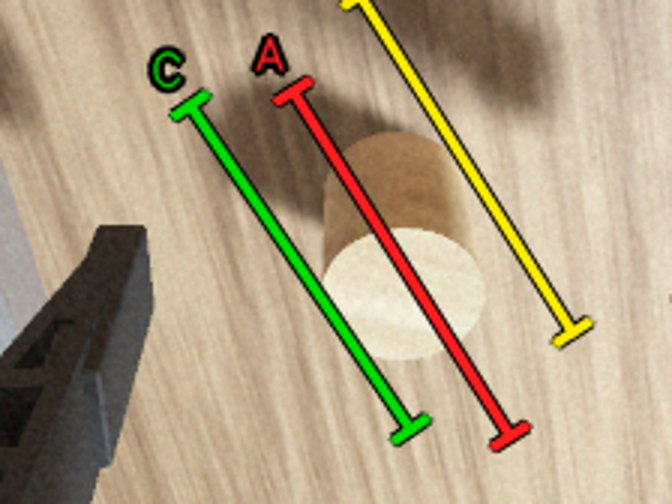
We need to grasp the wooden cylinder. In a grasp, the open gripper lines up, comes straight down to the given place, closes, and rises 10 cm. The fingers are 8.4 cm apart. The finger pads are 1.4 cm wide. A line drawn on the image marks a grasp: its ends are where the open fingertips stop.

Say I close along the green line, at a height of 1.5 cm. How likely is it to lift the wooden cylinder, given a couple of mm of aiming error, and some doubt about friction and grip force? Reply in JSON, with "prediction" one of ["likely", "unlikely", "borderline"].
{"prediction": "unlikely"}
